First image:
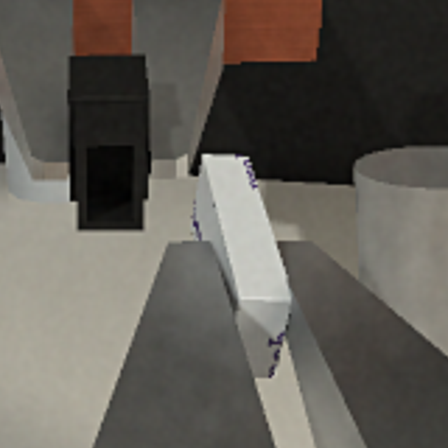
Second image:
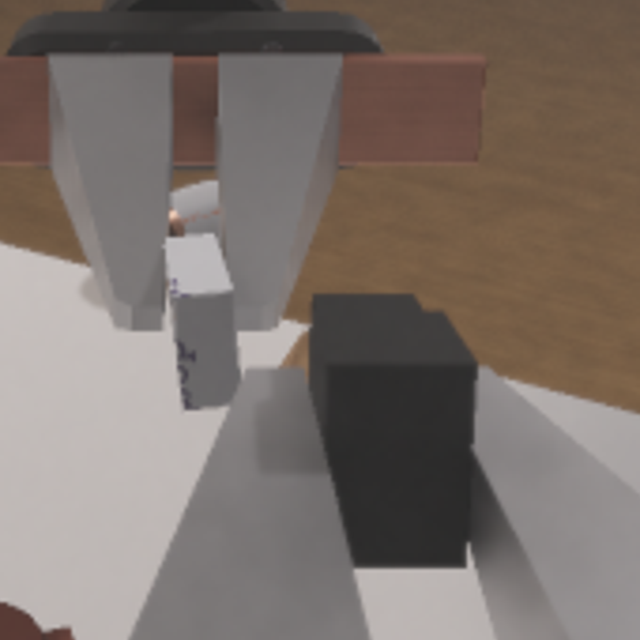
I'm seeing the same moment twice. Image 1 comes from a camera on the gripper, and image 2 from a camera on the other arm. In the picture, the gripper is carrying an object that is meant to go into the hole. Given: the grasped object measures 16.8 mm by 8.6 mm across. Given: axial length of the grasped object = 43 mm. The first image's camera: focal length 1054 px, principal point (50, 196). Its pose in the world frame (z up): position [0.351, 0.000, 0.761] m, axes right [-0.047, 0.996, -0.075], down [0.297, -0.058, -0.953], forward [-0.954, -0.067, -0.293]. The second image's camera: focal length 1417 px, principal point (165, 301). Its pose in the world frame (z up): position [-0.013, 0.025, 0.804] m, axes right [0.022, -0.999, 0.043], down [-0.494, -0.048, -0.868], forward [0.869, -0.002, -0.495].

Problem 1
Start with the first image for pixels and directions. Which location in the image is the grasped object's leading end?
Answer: (218, 191)
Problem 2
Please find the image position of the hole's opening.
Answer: (110, 185)
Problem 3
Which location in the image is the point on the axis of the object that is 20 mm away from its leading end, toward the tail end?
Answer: (234, 253)
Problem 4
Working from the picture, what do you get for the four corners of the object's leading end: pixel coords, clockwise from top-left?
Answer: (202, 153), (247, 155), (233, 228), (190, 226)
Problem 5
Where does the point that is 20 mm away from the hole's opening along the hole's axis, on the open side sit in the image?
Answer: (112, 241)
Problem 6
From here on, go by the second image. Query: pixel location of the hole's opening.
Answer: (360, 370)
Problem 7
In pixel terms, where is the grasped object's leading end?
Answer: (207, 351)
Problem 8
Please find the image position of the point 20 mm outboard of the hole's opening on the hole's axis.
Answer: (343, 329)
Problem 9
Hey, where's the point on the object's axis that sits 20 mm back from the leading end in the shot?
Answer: (200, 317)
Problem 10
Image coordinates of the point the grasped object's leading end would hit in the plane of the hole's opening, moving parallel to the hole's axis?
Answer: (208, 362)
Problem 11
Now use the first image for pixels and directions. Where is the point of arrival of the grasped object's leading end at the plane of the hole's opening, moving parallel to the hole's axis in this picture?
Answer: (215, 178)
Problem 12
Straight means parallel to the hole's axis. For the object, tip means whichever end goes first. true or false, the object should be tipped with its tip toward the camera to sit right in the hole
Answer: false
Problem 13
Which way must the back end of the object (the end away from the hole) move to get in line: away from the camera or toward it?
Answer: Toward it
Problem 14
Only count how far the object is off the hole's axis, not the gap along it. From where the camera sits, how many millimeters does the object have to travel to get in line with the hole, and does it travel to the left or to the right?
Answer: 20.7 mm, to the left
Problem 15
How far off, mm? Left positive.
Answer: -20.7 mm
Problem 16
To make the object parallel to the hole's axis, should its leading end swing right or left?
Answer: right
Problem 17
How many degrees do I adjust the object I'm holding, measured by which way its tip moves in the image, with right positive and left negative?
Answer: 2°
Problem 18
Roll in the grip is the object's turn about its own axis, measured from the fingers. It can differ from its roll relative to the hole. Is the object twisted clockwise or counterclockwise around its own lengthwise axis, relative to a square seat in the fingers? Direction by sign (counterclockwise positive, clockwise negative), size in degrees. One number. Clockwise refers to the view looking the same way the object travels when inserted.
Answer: -6
